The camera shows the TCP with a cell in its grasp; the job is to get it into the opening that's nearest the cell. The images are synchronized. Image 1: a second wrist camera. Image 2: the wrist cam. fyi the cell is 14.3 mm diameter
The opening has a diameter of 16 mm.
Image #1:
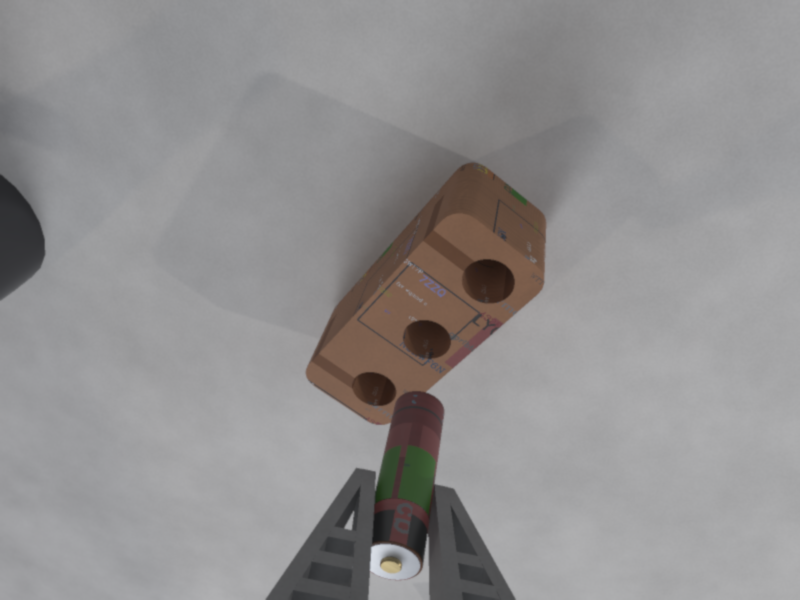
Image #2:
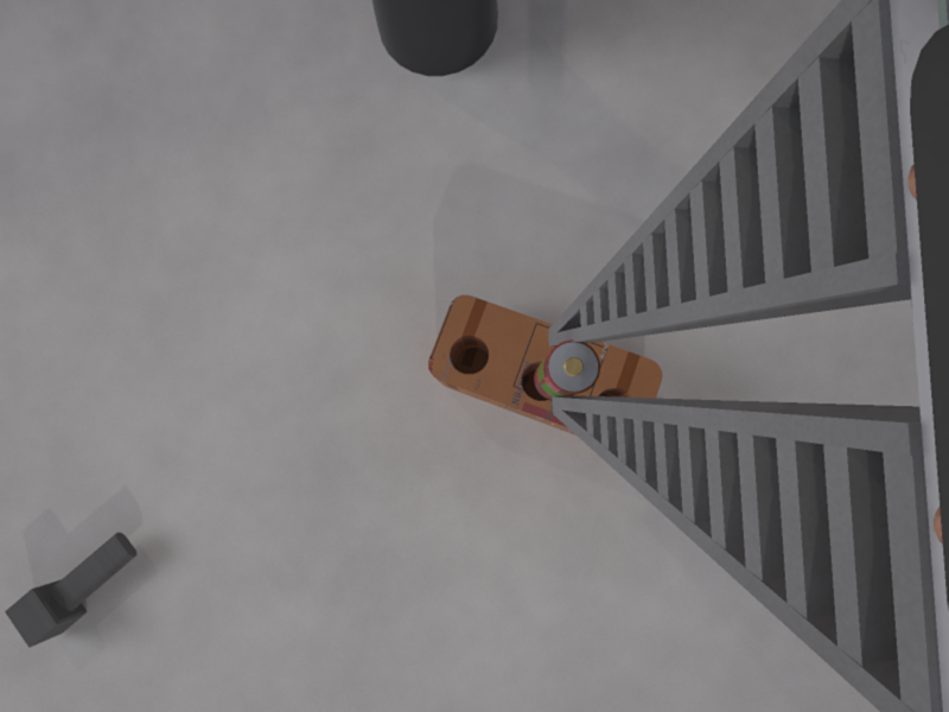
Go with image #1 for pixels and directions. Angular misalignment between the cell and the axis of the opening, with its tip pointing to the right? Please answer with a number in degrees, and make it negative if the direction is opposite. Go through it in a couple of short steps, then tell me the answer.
Tip at [419, 408]
50 mm back along its center line: [391, 562]
If it were straight, that would be at [382, 562]
The difference has a component of 8.4 px to the right
At about 4.46 px/mm, that's 8.4 / 4.46 = 1.9 mm
Its back end leans asin(1.9 / 50) = 2° that way, so its tip points to the left
Answer: -2
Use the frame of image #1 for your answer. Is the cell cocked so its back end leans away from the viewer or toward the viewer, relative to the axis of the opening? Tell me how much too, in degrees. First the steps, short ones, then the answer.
Tip at [419, 408]
50 mm back along its center line: [391, 562]
If it were straight, that would be at [382, 562]
The difference has a component of 1.8 px toward the viewer
At about 2.59 px/mm, that's 1.8 / 2.59 = 0.7 mm
Its back end leans asin(0.7 / 50) = 1° that way, so its tip points away from the viewer
Answer: Toward, 1°
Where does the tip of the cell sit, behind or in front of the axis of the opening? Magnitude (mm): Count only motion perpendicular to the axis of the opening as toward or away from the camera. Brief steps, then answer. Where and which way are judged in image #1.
Tip at [419, 408], opening at [426, 339]
Gap along the axis ≈ 34.3 mm
Pushed straight in, it lands at [437, 336]
Its miss has a component of 6.1 px toward the viewer
Scale that way ≈ 2.41 px/mm
Offset = 6.1 / 2.41 = 2.5 mm
Answer: In front, 2.5 mm
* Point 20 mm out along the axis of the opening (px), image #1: [416, 379]
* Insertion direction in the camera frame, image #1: [0.18, -0.57, 0.80]
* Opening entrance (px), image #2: [541, 381]
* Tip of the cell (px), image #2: [555, 379]
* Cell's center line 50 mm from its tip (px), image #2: [573, 366]
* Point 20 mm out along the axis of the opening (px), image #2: [544, 375]
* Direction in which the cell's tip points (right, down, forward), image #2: [0.03, 0.10, 0.99]
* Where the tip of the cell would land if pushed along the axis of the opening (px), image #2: [548, 387]
